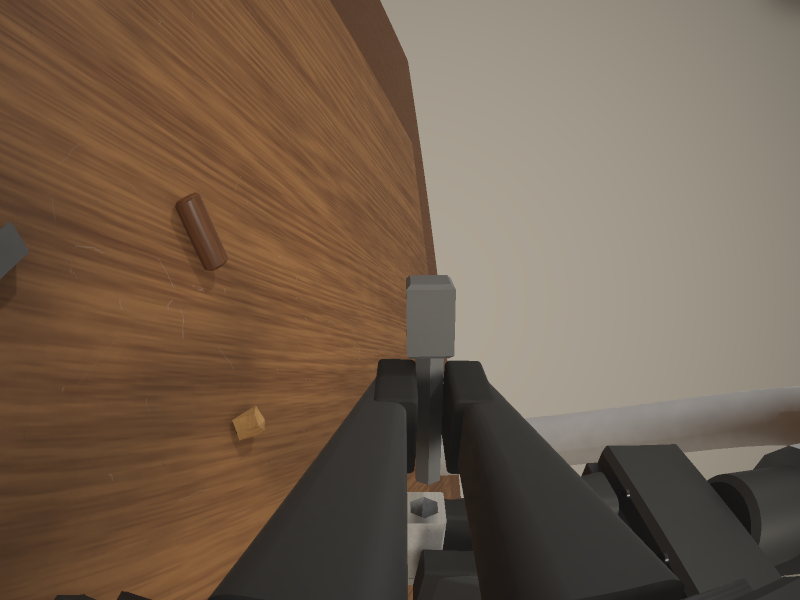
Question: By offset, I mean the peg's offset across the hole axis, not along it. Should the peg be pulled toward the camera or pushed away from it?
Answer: pulled

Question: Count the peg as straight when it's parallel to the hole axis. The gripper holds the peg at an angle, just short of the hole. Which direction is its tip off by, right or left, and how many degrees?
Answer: Right, 2.7 degrees

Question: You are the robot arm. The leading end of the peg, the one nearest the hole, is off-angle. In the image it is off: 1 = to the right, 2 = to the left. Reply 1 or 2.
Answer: 1
